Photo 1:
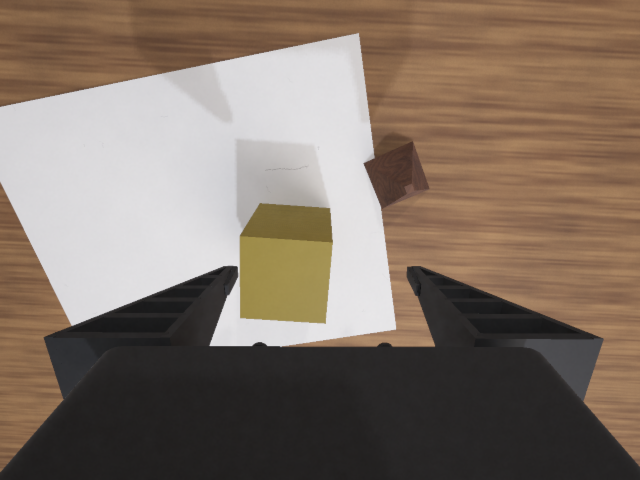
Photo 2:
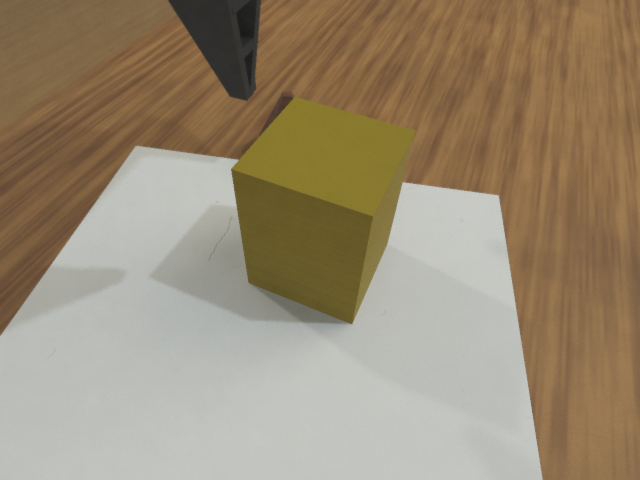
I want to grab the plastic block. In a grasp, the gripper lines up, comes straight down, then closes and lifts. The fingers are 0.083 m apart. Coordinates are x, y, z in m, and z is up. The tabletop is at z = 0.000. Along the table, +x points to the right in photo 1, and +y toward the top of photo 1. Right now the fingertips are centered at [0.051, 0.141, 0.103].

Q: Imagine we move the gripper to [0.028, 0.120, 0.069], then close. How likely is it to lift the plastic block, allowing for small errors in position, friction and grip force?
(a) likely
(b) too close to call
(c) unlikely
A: a

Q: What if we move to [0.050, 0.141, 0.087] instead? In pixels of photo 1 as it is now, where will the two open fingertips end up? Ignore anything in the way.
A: [243, 258] and [398, 258]

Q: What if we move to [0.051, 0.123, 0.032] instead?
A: [262, 250] and [382, 251]

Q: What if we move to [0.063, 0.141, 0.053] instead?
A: [275, 236] and [409, 236]

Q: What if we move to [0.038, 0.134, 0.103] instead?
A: [214, 284] and [379, 284]
